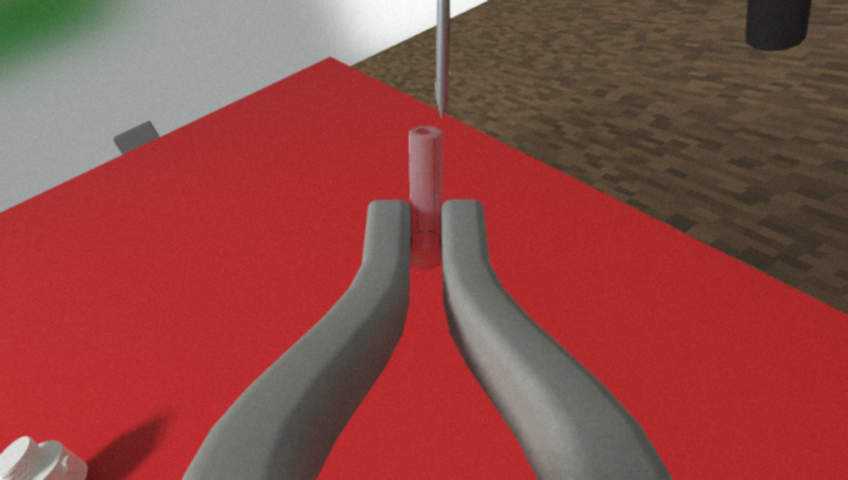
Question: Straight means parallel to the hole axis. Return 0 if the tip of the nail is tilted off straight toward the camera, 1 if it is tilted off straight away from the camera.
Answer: 0
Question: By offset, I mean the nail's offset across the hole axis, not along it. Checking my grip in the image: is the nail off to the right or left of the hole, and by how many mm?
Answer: Right, 2.8 mm
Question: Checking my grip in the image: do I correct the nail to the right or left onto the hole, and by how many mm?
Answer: Left, 2.8 mm
